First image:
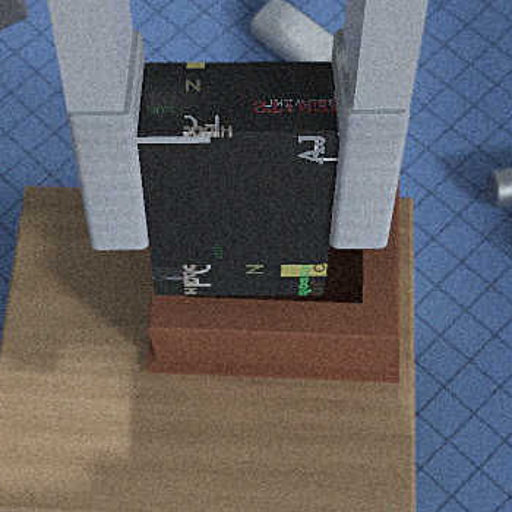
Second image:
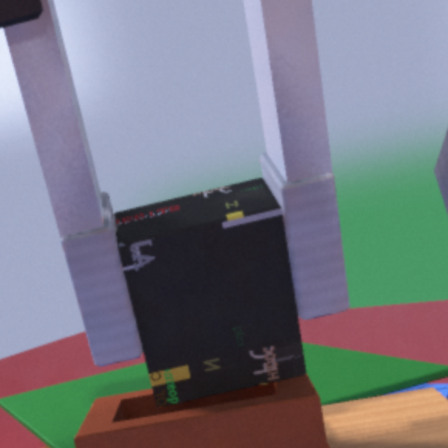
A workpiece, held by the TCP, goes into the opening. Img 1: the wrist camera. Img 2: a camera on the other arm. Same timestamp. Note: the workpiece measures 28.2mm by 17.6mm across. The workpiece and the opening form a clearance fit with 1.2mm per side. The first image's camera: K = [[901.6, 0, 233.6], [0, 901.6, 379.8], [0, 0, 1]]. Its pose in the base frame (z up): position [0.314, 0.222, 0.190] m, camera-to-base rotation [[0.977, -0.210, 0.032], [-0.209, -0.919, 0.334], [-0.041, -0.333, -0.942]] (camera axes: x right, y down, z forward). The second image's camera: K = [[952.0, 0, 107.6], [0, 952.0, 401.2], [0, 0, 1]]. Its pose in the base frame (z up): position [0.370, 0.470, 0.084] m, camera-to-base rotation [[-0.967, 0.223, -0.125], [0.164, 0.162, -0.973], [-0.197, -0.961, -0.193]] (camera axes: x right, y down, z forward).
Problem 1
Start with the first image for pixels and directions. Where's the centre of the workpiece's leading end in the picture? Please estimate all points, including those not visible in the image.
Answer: (239, 259)
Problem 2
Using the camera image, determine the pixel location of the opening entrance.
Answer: (276, 248)
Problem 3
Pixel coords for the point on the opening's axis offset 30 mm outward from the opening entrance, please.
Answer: (277, 152)
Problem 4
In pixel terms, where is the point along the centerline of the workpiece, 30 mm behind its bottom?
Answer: (238, 114)
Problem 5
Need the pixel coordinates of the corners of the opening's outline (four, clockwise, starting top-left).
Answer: (194, 196), (364, 201), (362, 303), (186, 296)
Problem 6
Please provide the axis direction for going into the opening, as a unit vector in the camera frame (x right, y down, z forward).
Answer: [0.04, 0.33, 0.94]
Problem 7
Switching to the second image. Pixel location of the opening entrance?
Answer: (195, 396)
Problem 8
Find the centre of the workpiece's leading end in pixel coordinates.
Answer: (225, 371)
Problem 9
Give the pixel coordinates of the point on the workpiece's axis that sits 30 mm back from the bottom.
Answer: (196, 225)
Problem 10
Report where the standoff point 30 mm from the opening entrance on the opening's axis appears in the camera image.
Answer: (166, 240)
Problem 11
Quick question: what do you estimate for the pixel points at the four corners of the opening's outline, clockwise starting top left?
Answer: (121, 399), (272, 372), (279, 393), (111, 422)
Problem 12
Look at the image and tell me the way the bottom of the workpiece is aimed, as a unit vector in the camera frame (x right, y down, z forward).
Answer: [0.23, 0.85, 0.48]
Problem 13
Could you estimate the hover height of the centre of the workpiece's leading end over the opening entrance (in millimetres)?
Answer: 3 mm
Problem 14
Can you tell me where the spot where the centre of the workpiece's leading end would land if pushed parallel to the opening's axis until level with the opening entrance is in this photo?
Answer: (227, 386)
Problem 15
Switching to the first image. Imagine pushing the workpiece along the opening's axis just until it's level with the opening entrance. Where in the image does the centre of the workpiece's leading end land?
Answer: (239, 268)
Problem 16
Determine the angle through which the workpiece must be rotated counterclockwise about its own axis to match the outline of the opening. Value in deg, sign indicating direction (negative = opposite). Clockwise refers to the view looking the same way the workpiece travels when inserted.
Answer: -4
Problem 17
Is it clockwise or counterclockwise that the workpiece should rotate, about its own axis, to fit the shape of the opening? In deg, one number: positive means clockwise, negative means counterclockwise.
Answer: 4
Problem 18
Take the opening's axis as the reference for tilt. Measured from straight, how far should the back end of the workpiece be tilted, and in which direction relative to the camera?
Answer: 18°, toward the camera
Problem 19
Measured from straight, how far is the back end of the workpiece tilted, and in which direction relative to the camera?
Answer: 18°, away from the camera
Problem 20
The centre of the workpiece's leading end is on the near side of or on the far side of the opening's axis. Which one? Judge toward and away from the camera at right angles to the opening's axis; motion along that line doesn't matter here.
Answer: Near side
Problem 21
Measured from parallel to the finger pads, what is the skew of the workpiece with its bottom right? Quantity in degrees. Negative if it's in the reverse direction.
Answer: 0
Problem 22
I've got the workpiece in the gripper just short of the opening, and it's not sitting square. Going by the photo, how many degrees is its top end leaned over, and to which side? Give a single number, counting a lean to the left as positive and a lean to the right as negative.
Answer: -2°
